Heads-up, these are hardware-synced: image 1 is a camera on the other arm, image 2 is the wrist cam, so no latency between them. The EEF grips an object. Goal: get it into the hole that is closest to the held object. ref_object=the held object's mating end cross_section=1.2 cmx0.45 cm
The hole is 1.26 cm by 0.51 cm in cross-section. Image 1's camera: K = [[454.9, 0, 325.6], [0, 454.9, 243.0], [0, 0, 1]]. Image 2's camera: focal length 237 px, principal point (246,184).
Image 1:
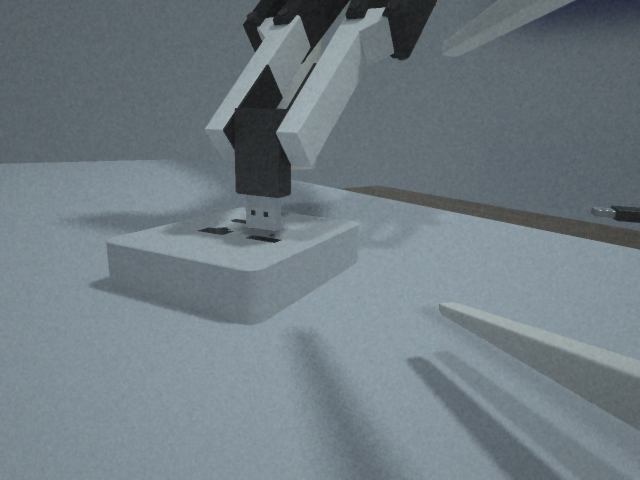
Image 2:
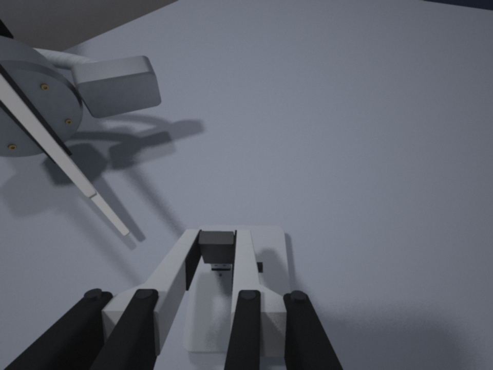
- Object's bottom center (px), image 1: (263,228)
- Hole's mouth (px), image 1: (263,238)
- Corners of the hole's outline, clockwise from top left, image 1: (244,238), (253,235), (282,239), (274,243)
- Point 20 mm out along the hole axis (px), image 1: (263,182)
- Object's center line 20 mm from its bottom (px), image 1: (262,171)
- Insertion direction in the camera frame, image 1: [-0.03, 0.97, 0.26]
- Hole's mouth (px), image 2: (221,266)
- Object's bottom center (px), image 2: (220,265)
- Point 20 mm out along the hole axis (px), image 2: (219,255)
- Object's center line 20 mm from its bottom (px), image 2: (218,252)
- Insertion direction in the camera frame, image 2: [-0.02, 0.62, 0.78]
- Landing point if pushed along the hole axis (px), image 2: (221,267)
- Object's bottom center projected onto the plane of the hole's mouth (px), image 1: (263,238)
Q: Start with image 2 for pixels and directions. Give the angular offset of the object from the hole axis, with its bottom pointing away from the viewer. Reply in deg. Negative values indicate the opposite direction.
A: 0.2
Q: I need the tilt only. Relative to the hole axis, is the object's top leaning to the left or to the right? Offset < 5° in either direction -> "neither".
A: neither
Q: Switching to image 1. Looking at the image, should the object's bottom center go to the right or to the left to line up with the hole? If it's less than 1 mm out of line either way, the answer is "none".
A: none
